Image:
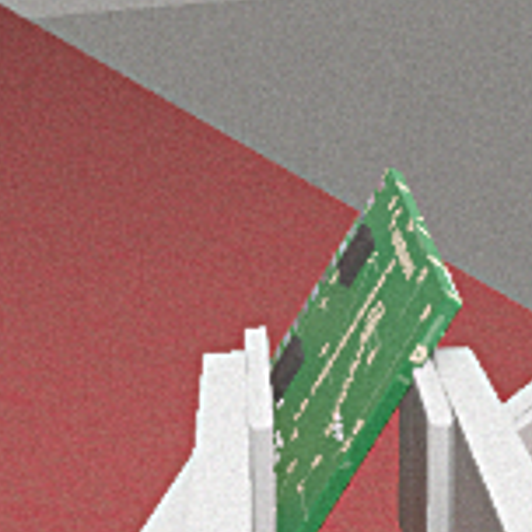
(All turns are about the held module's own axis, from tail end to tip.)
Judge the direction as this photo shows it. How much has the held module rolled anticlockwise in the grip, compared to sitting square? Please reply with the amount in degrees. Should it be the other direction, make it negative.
-31
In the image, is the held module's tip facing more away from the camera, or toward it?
away
